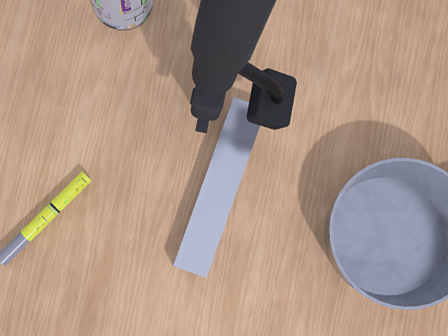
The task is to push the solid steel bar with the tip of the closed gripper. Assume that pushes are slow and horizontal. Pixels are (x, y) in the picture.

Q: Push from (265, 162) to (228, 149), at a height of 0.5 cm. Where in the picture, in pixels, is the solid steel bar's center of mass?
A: (219, 187)

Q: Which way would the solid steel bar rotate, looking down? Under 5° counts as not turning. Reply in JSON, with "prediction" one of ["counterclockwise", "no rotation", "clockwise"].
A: {"prediction": "counterclockwise"}
